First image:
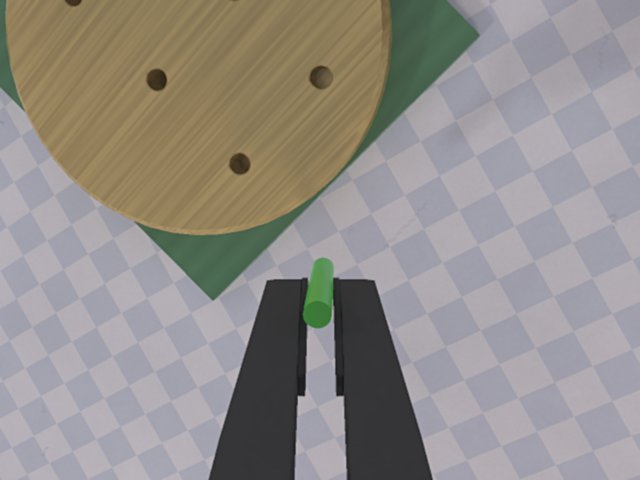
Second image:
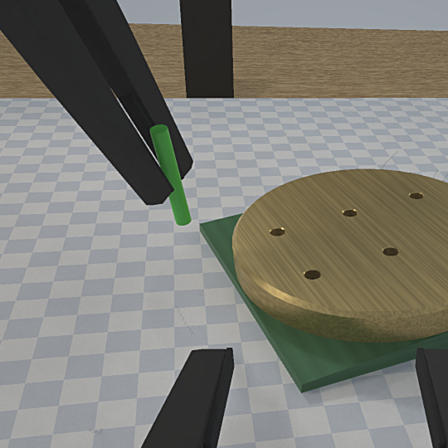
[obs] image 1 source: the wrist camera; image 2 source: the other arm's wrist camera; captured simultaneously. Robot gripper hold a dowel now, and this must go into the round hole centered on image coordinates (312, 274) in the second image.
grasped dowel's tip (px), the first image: [323, 268]
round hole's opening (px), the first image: [320, 77]
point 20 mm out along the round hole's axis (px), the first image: [301, 72]
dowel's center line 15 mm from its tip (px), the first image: [320, 288]
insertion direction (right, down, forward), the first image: [0.17, -0.20, 0.96]
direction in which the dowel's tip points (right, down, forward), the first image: [0.03, -0.19, 0.98]
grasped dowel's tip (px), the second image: [183, 220]
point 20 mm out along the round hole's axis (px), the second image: [310, 213]
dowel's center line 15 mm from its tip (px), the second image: [171, 177]
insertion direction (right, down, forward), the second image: [0.01, 0.78, 0.62]
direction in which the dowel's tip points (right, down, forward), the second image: [0.05, 0.69, 0.72]
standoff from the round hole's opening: 12 mm
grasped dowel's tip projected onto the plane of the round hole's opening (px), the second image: [189, 255]
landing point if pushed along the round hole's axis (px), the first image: [332, 254]
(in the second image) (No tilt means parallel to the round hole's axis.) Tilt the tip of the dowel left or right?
Left
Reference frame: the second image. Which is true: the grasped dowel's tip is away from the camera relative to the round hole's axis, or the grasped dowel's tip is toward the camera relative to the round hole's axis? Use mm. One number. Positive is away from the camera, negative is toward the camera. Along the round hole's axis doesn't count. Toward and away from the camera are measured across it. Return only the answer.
16
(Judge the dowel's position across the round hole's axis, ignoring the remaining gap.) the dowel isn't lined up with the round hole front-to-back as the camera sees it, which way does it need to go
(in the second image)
forward, toward the camera
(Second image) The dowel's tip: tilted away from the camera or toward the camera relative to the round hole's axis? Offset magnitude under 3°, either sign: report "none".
away
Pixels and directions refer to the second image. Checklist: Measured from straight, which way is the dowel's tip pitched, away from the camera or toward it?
The tip is pitched 7° away from the camera.
